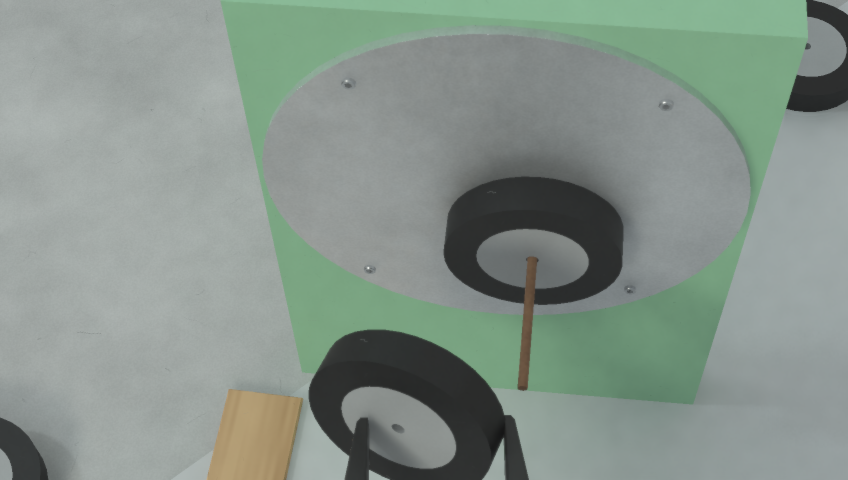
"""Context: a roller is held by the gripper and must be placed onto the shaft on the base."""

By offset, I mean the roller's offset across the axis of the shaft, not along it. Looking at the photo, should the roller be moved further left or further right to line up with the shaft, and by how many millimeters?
Further right, 31 mm

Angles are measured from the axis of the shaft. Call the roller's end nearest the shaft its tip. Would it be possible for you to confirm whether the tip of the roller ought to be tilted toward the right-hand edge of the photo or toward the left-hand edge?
It ought to be tilted toward the left-hand edge.

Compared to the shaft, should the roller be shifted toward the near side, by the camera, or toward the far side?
Toward the far side, 8 mm.

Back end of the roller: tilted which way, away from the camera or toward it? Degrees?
Toward the camera, 10°
